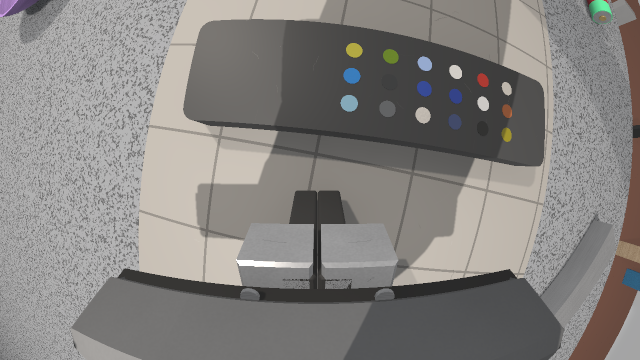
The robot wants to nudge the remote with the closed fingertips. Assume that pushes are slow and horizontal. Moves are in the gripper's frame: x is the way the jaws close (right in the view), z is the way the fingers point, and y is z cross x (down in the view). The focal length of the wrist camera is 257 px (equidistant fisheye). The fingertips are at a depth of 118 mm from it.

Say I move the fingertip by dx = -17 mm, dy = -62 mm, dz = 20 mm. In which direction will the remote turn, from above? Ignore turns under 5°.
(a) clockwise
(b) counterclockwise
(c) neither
a
